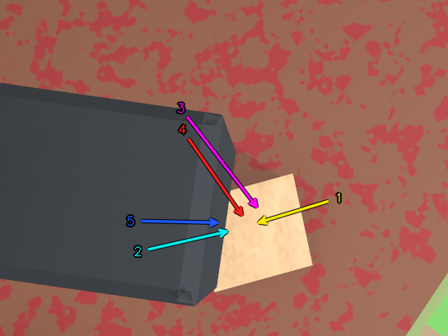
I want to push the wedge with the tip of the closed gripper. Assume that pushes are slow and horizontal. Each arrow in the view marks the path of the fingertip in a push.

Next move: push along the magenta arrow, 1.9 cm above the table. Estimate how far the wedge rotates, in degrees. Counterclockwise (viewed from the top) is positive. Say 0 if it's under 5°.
-23
